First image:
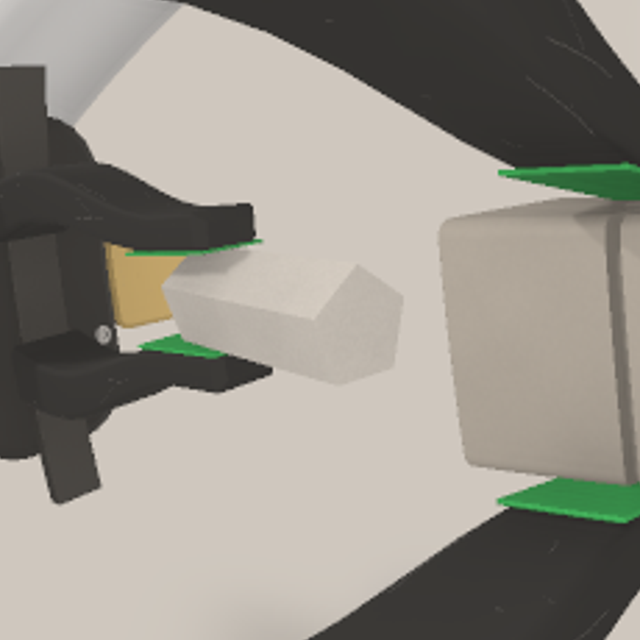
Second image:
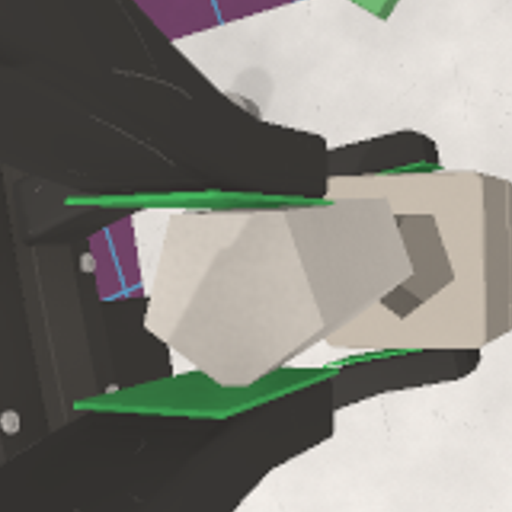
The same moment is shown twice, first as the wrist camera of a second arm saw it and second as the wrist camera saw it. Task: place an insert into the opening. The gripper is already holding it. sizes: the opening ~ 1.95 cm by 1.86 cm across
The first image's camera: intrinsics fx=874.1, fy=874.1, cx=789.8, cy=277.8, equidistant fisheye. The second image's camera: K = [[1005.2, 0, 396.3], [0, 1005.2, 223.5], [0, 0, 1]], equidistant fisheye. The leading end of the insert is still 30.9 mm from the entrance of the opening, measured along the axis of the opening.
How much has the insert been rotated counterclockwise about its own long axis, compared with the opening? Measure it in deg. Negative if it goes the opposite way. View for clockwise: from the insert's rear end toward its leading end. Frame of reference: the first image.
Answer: 0
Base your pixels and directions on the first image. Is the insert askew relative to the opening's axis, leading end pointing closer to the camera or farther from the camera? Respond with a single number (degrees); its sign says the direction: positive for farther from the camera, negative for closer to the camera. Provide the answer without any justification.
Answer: -5
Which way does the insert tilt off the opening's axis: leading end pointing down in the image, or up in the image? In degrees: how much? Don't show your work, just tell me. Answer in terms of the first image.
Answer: Down, 5 degrees
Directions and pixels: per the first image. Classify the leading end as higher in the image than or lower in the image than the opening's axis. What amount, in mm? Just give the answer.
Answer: Lower, 1.8 mm
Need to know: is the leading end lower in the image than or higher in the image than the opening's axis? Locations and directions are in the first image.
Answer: Lower
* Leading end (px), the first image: (362, 327)
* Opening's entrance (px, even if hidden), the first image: (516, 323)
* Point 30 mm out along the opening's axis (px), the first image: (358, 315)
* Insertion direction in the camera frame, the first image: [0.96, 0.01, -0.28]
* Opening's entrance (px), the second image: (401, 261)
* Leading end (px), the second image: (350, 253)
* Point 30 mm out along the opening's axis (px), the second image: (343, 267)
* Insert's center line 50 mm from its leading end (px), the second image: (236, 292)
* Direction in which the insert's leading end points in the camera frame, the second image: [0.18, -0.05, 0.98]
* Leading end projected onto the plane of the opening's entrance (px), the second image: (408, 249)
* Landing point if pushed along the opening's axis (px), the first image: (523, 336)
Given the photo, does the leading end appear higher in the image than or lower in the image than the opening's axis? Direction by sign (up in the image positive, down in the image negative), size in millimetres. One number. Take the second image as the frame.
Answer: 2.1
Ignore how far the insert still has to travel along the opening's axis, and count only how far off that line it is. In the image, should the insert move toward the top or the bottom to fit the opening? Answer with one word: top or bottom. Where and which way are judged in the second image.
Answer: bottom
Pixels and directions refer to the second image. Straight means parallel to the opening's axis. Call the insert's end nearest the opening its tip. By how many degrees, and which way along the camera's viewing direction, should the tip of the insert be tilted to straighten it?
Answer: 6° toward the camera
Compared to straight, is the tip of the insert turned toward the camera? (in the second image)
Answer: No
